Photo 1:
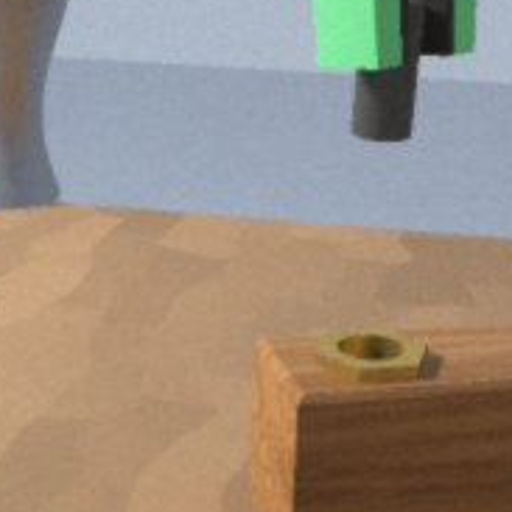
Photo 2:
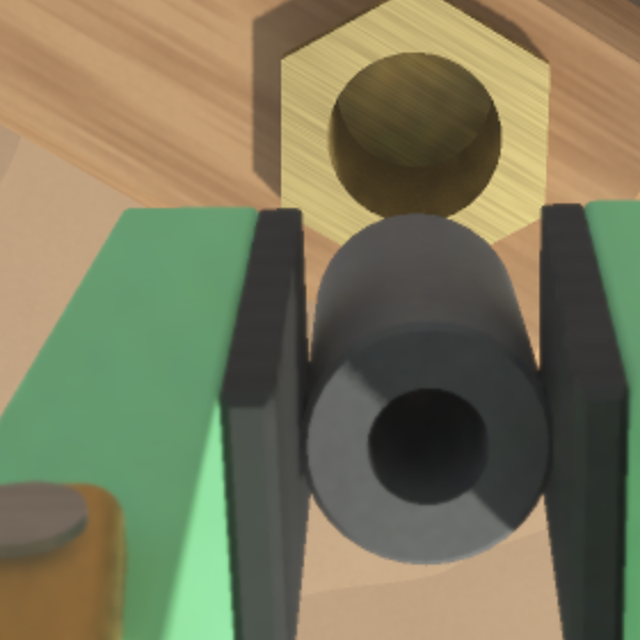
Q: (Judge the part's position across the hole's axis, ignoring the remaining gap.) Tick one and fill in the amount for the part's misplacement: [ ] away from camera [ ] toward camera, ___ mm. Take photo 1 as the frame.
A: Away from camera, 1 mm
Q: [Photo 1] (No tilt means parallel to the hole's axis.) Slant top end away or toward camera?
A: away
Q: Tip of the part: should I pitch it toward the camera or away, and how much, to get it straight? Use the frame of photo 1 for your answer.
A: Toward, 2.6°
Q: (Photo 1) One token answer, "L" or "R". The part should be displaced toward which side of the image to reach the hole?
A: R
